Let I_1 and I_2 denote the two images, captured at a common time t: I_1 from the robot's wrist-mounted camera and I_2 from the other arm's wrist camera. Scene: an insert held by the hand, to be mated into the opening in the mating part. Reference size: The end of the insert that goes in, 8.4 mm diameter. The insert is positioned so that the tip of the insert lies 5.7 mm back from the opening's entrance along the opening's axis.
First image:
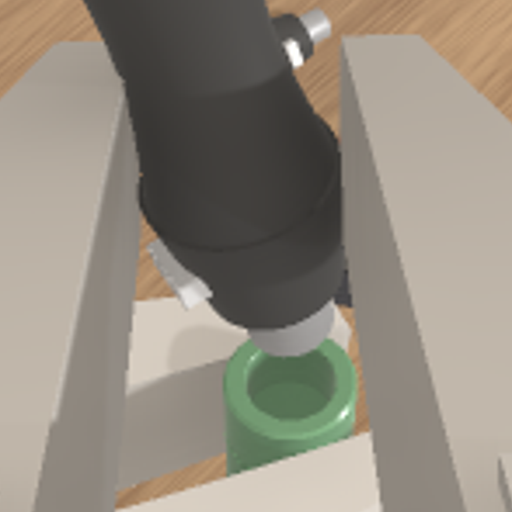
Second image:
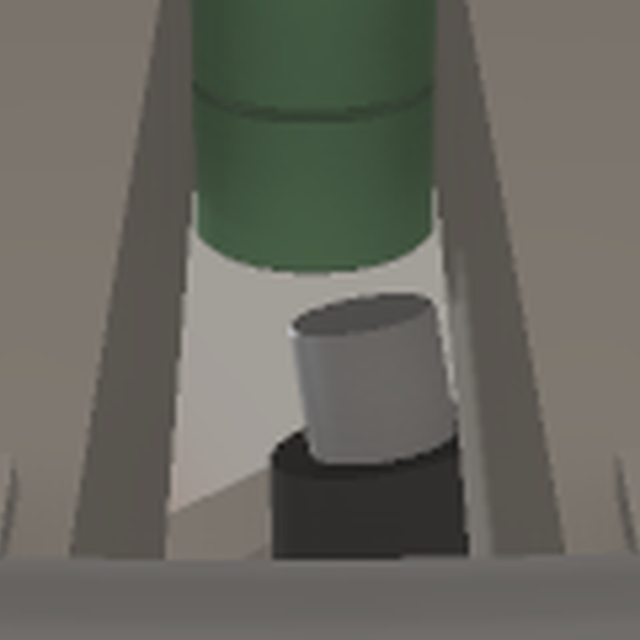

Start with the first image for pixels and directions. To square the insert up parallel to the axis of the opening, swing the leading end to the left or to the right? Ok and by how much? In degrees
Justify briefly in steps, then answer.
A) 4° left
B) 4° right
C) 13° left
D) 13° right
Leading end at (292, 323)
30 mm back along its center line: (213, 101)
If it were straight, that would be at (296, 115)
The difference has a component of 83.8 px to the left
At about 12.4 px/mm, that's 83.8 / 12.4 = 6.8 mm
Its rear end leans asin(6.8 / 30) = 13° that way, so its leading end points to the right
Final answer: C
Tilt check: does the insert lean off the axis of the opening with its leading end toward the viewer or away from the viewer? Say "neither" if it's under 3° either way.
toward
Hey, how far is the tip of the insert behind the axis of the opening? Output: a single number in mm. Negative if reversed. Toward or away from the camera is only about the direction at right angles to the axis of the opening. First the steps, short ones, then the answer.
The first image: leading end at (292, 323), opening at (290, 380)
The second image: leading end at (361, 314), opening at (314, 229)
Let g be the gap along the axis, d the offset away from the first image's camera, and s the offset to the right in the first image
s ≈ 0.0 mm
In the first image it looks 5.5 mm out along the axis: 0.53 g + 0.85 d = 5.5
In the second image it looks 4.8 mm out along the axis: 0.93 g - 0.17 d - 0.34 s = 4.8
Solving: g = 5.7 mm, d = 2.9 mm
Final answer: 2.9
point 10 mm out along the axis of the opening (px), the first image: (291, 323)
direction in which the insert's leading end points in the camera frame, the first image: [0.23, 0.77, 0.60]
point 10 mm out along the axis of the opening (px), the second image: (316, 393)
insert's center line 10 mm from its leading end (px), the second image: (390, 479)
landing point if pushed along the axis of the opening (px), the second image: (361, 219)
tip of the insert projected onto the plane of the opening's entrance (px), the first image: (291, 355)
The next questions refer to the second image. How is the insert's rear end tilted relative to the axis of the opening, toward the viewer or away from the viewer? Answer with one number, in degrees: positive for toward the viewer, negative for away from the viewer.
10
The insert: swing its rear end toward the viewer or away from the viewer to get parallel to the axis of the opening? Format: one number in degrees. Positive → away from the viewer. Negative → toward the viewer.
10
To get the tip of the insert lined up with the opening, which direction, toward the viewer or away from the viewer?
toward
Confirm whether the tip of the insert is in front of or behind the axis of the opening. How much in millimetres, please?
behind, 1.4 mm
